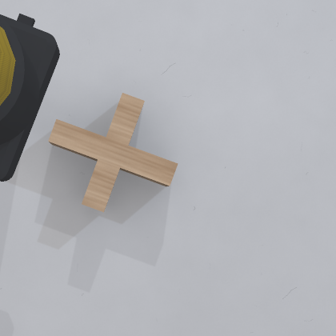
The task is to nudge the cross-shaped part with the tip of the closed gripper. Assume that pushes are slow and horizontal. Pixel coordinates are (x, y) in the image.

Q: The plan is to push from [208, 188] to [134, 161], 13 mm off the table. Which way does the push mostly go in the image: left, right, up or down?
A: left

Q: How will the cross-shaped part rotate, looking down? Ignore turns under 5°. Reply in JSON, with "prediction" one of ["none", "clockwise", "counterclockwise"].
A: {"prediction": "none"}
